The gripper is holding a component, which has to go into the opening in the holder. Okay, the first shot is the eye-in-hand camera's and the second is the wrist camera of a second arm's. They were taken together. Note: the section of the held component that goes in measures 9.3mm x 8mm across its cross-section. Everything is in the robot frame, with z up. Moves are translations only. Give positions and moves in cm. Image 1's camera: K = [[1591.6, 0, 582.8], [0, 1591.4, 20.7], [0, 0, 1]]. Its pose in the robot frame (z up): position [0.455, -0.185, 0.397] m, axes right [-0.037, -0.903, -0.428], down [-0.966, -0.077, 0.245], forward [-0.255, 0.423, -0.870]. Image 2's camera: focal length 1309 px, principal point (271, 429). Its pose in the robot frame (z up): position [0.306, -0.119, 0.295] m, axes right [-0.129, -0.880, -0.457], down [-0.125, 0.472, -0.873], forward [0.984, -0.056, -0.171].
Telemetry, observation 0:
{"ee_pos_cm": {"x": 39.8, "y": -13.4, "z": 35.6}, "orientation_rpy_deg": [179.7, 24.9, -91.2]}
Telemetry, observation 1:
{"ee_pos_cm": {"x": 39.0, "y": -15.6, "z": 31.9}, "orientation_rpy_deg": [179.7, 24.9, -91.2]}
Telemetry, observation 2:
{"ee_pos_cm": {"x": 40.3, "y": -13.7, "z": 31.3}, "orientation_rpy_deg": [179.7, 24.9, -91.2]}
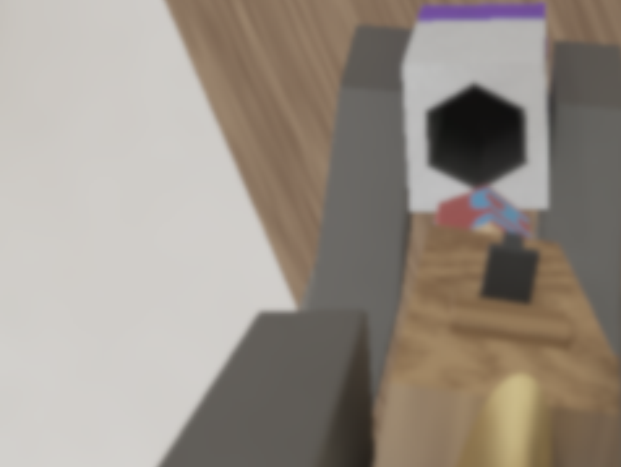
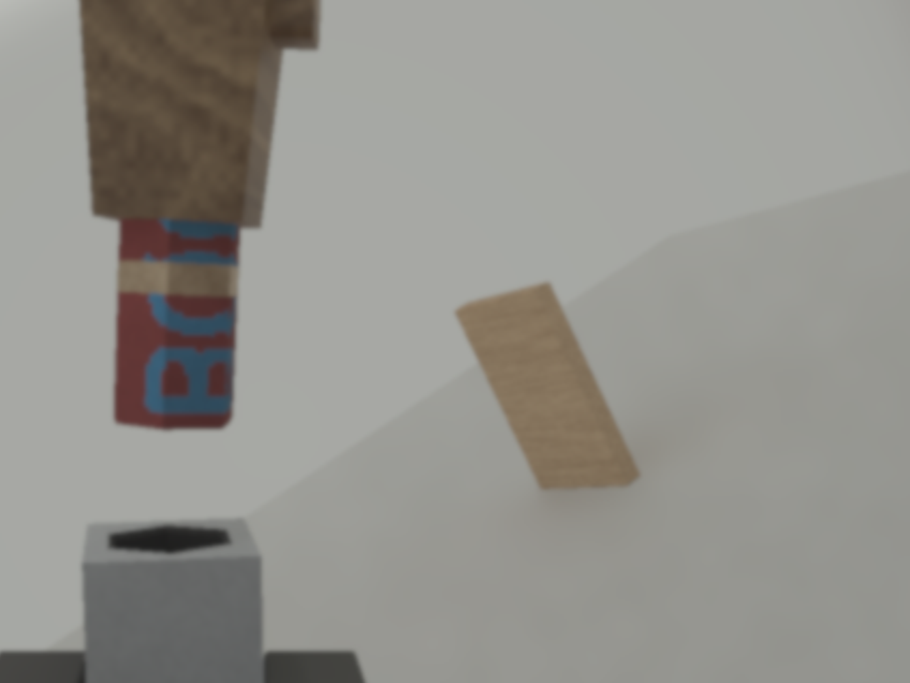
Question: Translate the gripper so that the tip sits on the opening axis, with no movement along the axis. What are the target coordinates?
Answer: {"x": 40.8, "y": -13.7, "z": 31.3}
